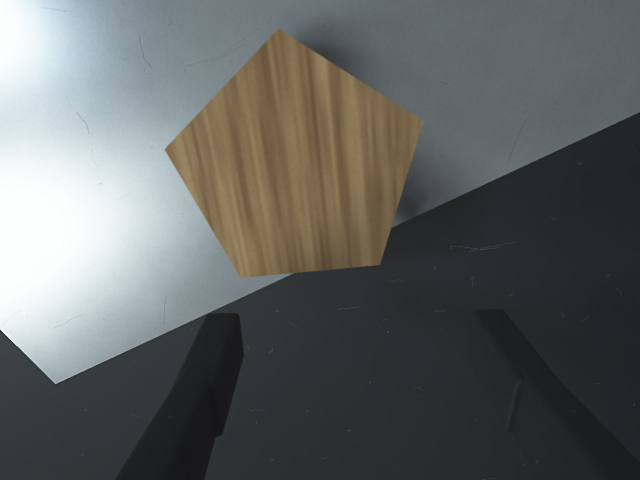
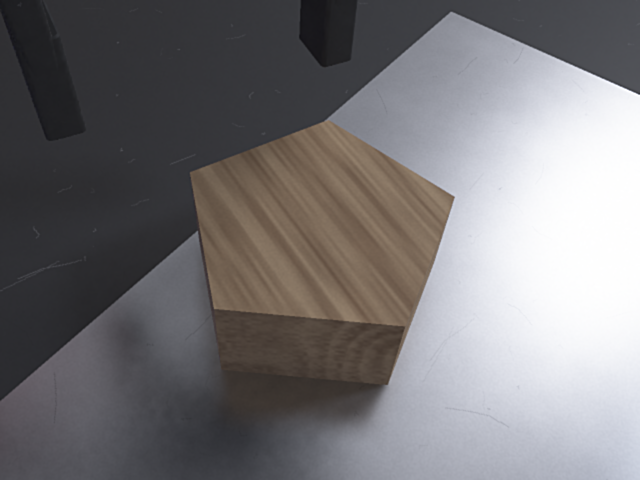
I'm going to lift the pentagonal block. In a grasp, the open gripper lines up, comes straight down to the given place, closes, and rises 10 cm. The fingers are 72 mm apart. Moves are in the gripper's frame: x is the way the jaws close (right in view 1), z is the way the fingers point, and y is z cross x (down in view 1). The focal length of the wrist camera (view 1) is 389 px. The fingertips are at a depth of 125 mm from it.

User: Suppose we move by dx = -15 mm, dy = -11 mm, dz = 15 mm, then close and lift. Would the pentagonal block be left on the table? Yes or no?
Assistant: Yes
